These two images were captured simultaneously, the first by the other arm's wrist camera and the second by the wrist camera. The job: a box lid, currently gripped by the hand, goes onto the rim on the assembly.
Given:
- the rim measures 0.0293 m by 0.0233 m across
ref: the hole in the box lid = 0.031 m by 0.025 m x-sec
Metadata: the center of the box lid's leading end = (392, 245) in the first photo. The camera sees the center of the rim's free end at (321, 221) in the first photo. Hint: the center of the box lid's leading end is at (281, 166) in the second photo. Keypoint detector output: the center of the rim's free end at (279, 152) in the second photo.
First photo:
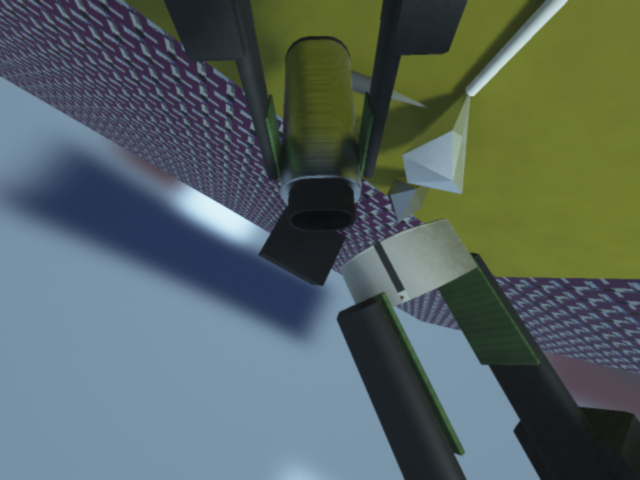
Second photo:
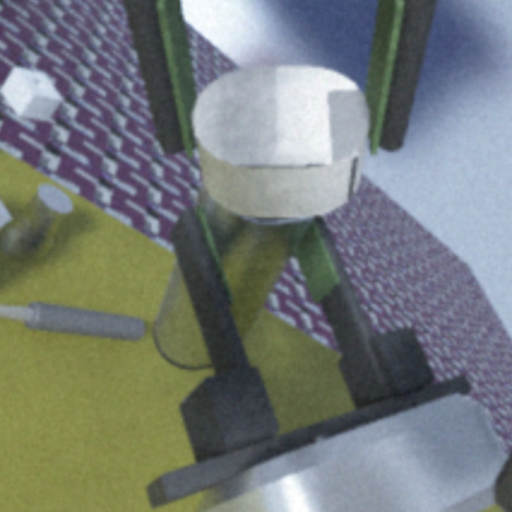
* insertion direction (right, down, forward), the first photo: [-0.02, -0.94, 0.34]
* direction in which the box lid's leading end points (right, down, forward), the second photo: [0.01, 0.52, 0.85]
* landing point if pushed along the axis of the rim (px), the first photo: (384, 186)
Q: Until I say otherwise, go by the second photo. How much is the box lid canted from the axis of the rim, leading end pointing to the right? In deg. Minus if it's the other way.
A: 17.4
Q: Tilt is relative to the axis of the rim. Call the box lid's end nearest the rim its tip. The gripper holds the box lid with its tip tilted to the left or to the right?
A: The tip is tilted to the right.
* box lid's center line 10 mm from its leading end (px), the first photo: (409, 276)
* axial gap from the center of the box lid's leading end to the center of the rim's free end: 21 mm
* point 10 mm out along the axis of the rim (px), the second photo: (291, 124)
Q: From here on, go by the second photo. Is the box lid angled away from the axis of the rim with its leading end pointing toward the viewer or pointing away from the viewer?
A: away
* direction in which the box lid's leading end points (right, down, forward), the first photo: [-0.39, -0.87, 0.29]
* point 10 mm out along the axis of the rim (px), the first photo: (322, 243)
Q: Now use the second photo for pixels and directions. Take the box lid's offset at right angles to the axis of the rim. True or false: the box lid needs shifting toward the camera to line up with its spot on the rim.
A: False
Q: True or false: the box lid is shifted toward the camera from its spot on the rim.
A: True
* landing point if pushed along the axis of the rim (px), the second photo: (252, 229)
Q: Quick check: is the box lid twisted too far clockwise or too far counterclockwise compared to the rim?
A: clockwise
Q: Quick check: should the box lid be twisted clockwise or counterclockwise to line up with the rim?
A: counterclockwise
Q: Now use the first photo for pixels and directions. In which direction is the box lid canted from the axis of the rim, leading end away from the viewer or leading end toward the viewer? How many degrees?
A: toward, 4.9 degrees
